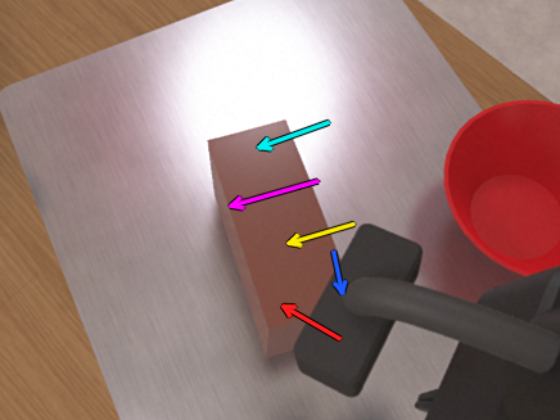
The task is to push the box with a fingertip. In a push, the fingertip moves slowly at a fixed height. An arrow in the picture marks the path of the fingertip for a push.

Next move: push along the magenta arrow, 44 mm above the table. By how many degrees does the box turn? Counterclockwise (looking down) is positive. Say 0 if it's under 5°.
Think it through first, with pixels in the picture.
The push goes from [317, 181] to [231, 205].
In the picture, it goes mostly left.
The center of mass is at [276, 241].
The push's line passes above the center of mass.
Pushing left, above the center of mass, turns it counterclockwise.
Answer: 37
